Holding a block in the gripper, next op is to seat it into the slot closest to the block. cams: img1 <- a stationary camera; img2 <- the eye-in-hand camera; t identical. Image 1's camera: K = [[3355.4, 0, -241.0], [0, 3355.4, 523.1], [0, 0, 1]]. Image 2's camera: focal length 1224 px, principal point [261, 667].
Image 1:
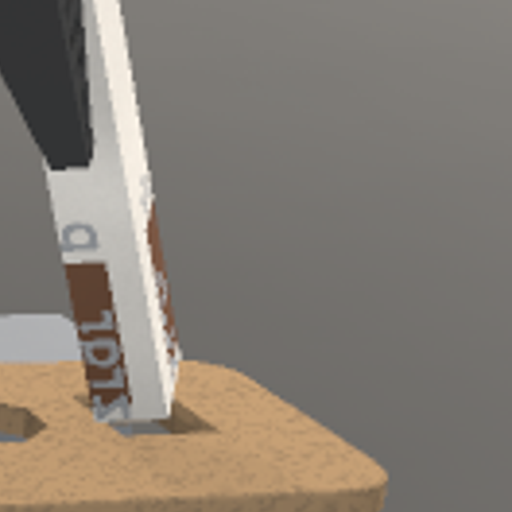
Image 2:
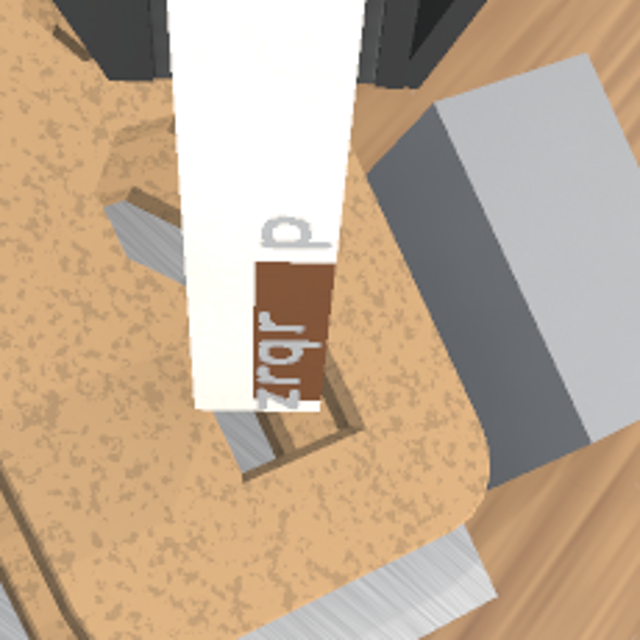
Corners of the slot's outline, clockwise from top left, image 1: [80, 397], [159, 394], [209, 429], [127, 432]
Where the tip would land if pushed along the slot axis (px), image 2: [243, 387]
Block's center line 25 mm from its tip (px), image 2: [260, 236]

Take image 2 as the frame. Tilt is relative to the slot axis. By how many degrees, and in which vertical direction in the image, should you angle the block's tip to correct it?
12° up

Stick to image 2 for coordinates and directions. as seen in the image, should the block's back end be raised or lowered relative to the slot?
it should be lowered.
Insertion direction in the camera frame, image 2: [-0.38, 0.12, 0.92]
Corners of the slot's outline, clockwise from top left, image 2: [200, 376], [312, 332], [354, 423], [246, 470]
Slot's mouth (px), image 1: [144, 413]
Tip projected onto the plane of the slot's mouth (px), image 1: [134, 422]
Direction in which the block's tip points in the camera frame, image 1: [0.21, 0.77, 0.60]
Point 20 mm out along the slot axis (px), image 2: [351, 342]

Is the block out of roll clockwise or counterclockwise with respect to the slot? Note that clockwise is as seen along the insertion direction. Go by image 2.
Clockwise

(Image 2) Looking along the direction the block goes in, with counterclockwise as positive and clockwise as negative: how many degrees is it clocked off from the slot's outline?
-32°
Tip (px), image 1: [138, 390]
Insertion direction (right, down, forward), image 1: [-0.06, 0.94, 0.33]

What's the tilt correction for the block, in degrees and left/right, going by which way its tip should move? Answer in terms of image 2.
21° left

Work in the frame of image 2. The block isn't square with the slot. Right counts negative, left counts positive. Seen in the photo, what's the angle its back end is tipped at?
21°

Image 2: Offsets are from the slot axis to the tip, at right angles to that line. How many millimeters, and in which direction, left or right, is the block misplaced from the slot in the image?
5 mm, left

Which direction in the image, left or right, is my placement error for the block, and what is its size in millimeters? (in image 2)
Left, 5 mm
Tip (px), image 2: [258, 374]
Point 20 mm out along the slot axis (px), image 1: [158, 279]
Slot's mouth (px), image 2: [279, 400]

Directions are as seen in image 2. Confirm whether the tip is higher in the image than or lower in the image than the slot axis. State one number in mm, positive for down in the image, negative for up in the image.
-1

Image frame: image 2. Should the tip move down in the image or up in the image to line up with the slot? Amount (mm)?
1 mm down

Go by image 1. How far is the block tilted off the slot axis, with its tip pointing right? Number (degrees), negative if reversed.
+13

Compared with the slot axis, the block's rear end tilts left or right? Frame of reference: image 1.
Left
